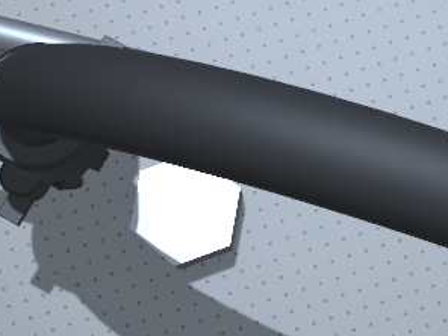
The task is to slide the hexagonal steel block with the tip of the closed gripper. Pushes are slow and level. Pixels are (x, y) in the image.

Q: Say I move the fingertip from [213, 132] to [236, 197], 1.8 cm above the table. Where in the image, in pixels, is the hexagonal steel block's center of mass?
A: [187, 211]

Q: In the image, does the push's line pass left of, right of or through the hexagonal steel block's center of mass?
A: Right of it

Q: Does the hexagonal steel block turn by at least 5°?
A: Yes
